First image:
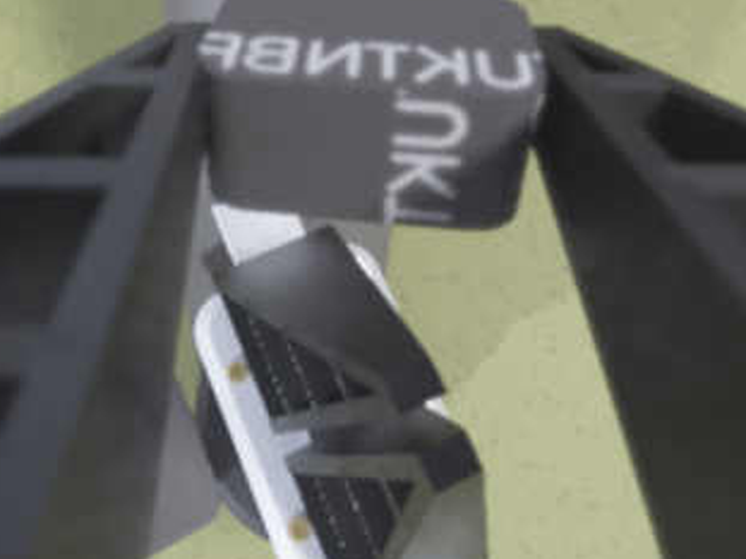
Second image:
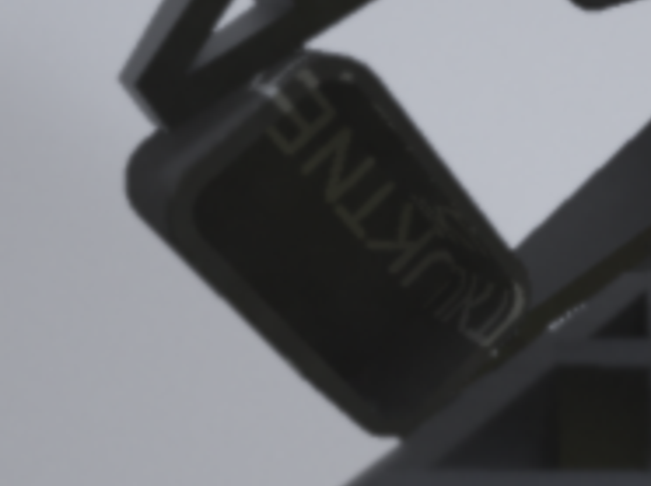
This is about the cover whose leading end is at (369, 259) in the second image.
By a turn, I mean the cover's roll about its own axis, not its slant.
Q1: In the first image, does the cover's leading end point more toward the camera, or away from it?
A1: away

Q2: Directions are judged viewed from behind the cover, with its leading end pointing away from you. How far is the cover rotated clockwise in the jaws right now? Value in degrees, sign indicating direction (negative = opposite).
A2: 7

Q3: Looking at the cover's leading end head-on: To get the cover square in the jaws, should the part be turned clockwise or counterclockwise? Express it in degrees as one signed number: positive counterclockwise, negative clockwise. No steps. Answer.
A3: -7

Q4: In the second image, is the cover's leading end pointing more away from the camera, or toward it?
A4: toward
